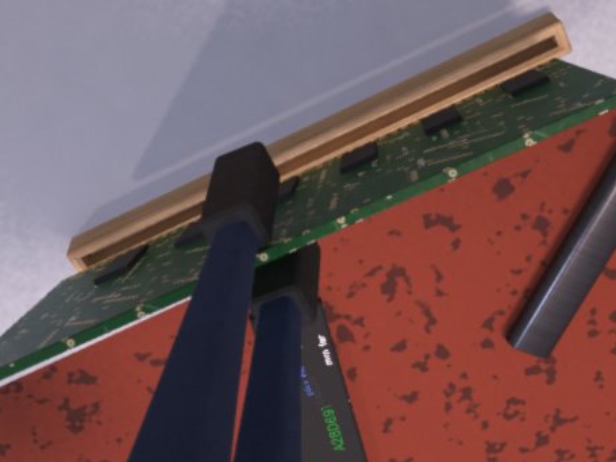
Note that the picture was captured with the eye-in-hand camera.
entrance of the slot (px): [314, 155]
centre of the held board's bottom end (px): [304, 175]
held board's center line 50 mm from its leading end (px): [276, 243]
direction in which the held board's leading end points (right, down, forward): [0.01, -0.21, 0.98]
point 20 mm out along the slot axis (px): [322, 202]
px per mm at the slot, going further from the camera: 5.1
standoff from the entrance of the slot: 0.8 cm
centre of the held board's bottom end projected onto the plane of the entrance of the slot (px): [301, 158]
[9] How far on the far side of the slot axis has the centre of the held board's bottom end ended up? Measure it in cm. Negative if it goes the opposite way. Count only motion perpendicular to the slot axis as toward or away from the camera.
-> 0.0
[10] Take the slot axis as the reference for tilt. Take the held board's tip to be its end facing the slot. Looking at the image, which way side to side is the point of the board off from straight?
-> Right
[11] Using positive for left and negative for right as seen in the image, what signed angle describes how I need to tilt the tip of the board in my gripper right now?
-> 5°
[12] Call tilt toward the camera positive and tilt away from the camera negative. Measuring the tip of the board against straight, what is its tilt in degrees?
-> -14°
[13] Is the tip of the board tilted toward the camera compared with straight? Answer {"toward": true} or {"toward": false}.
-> {"toward": false}
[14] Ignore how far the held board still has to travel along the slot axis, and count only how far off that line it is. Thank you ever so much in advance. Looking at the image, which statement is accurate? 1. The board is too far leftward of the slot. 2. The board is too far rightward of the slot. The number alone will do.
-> 1
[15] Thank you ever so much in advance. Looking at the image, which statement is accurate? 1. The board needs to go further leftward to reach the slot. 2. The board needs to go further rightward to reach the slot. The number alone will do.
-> 2
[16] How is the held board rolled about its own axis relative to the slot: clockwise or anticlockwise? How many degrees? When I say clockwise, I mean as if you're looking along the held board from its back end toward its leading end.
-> clockwise, 1 degree
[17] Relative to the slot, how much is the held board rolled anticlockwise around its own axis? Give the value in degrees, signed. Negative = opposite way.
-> -1
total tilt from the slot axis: 15 degrees
